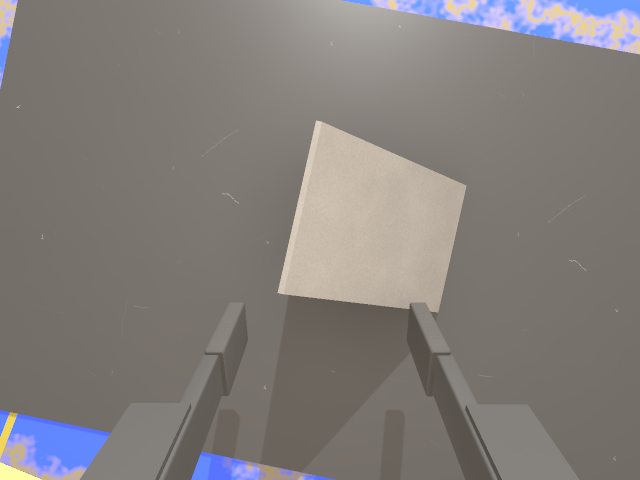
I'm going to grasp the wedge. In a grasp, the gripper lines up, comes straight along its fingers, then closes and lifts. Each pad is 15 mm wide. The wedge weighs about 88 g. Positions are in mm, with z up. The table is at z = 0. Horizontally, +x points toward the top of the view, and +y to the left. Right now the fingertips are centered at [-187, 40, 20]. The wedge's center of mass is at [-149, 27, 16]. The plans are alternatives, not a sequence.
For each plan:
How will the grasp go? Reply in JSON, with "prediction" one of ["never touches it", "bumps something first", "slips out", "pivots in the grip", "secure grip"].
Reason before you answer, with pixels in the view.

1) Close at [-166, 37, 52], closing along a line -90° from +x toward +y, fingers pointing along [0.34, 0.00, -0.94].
Open fingertips: [234, 275] and [441, 275]
Their height above the table: 52 mm
Way in: clear.
Between the pads: nothing. They close 4 mm short of it.
Answer: {"prediction": "never touches it"}

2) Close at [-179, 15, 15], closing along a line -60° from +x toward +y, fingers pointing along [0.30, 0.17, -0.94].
Open fingertips: [320, 336] and [456, 260]
Their height above the table: 15 mm
Way in: clear.
The fingers overlap it by 8 mm from their tips.
They meet a corner or a slope.
That's too steep for friction to hold.
Answer: {"prediction": "slips out"}
